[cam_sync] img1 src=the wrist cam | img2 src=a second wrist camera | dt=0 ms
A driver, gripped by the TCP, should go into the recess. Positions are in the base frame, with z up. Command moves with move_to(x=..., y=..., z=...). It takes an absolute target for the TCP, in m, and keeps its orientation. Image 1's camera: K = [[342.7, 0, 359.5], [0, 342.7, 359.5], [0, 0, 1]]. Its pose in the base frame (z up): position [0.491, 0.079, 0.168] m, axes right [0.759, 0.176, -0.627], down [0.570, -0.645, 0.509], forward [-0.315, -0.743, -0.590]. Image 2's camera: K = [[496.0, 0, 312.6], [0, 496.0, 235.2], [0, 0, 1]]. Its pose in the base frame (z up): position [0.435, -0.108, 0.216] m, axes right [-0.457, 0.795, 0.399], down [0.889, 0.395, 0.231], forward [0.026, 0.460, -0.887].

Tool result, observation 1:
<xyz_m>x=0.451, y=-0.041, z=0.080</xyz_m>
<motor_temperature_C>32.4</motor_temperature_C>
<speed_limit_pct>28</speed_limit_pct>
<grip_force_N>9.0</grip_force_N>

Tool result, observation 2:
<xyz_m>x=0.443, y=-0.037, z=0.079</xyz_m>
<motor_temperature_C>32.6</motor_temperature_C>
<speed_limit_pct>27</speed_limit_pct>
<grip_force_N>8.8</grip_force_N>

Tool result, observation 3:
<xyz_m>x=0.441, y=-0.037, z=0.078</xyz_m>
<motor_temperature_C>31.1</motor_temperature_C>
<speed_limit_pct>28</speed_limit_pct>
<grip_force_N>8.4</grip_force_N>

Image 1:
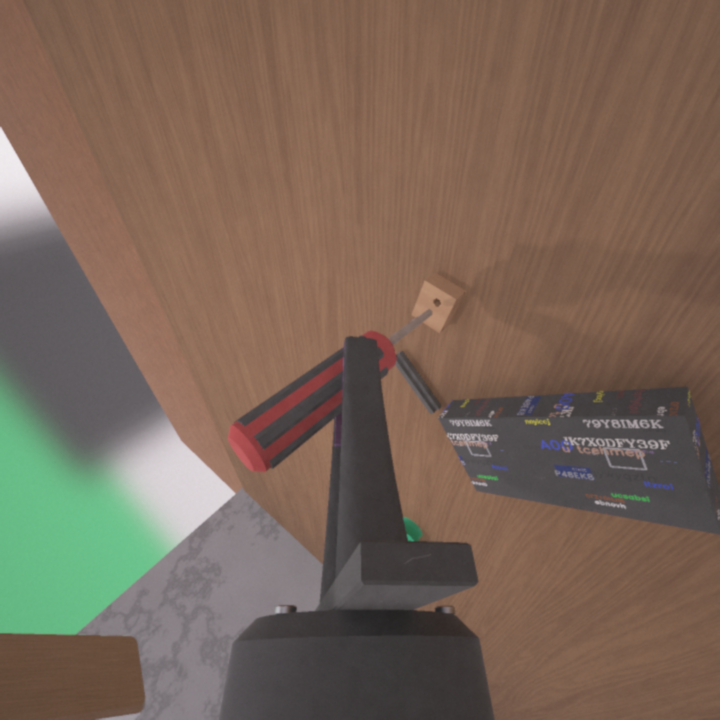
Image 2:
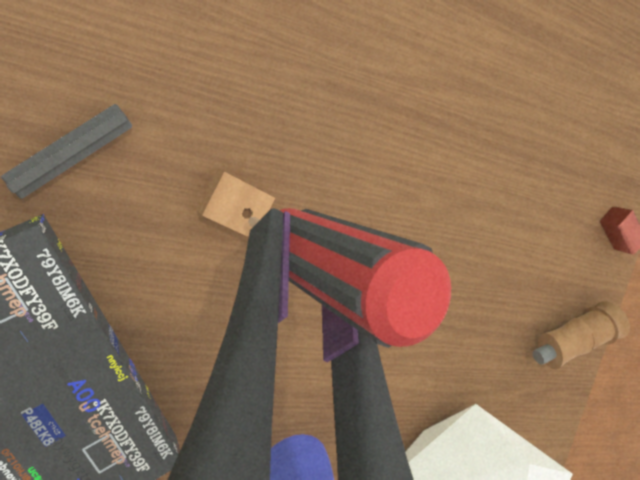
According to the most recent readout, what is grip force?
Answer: 8.4 N
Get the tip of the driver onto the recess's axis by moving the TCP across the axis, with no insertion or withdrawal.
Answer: move_to(x=0.439, y=-0.037, z=0.078)
